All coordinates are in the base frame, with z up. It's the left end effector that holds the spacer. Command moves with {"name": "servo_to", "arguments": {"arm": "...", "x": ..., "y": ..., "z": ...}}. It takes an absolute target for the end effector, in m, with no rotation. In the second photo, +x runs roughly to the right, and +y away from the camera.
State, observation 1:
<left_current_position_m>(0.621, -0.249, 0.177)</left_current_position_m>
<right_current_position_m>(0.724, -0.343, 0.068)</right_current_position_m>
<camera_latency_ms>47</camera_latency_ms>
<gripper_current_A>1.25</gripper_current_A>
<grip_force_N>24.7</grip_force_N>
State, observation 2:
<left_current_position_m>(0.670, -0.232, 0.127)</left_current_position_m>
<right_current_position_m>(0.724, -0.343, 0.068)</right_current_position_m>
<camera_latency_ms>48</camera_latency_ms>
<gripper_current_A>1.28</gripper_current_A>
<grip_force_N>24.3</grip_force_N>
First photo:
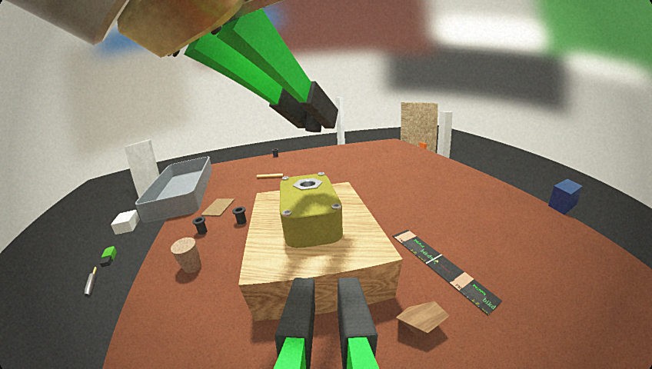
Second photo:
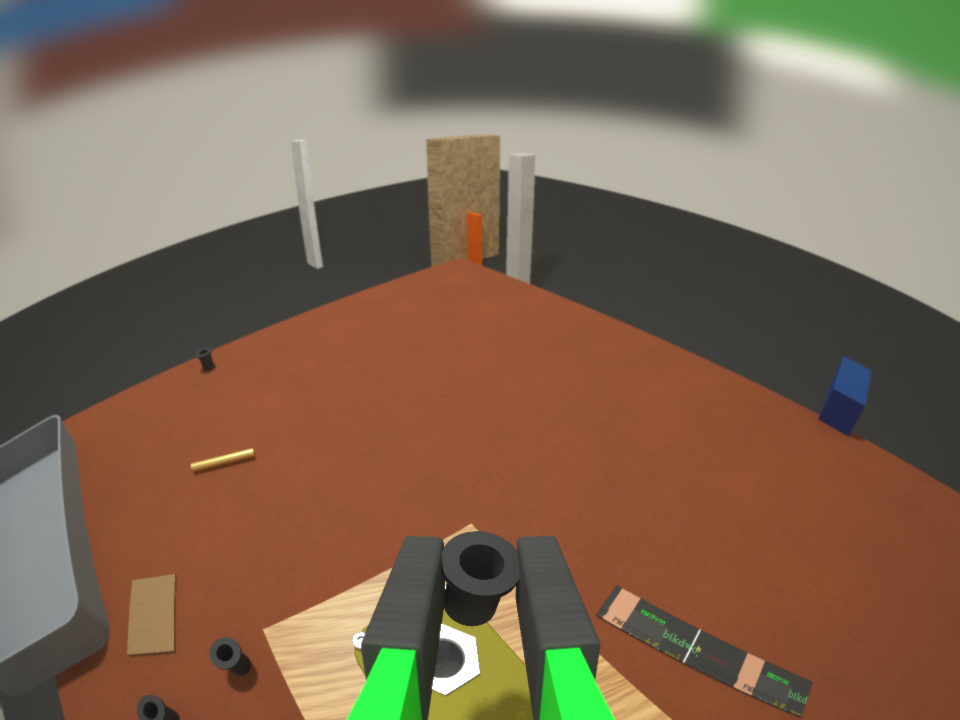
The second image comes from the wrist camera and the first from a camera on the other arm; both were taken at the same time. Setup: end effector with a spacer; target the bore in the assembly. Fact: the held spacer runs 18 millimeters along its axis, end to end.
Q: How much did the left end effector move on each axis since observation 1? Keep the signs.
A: (0.049, 0.017, -0.050)

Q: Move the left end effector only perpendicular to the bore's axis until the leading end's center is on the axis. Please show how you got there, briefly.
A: Now at (0.670, -0.232, 0.127)
Move by (-0.010, 0.001, 0.000)
x: 0.670 - 0.010 = 0.660
y: -0.232 + 0.001 = -0.231
z: 0.127 + 0.000 = 0.127
Final answer: {"name": "servo_to", "arguments": {"arm": "left", "x": 0.660, "y": -0.231, "z": 0.127}}
